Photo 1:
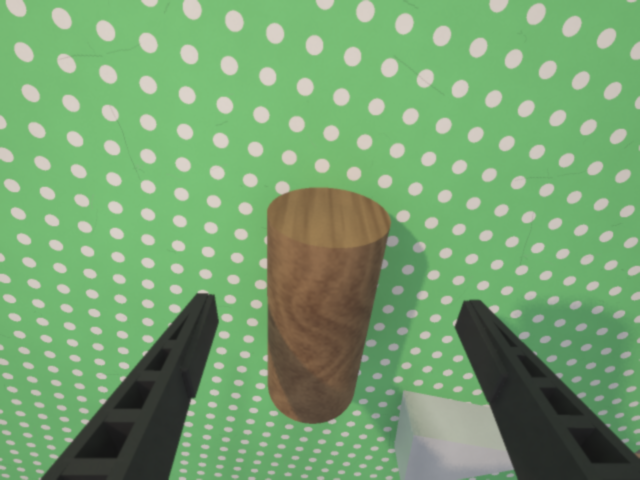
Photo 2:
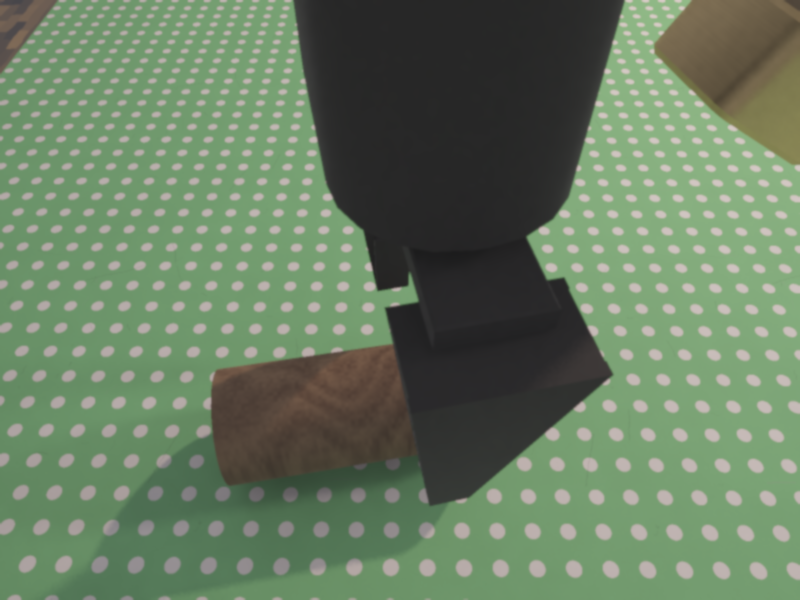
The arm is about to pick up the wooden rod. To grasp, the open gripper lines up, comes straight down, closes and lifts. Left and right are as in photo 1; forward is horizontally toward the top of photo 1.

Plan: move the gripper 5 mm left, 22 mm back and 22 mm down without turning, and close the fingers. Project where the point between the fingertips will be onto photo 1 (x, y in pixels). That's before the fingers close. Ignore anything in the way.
(321, 311)

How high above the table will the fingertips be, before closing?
21 mm

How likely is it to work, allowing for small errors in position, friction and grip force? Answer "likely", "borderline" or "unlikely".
likely

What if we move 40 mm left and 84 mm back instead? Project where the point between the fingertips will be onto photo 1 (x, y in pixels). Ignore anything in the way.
(243, 449)

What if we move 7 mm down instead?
(337, 294)
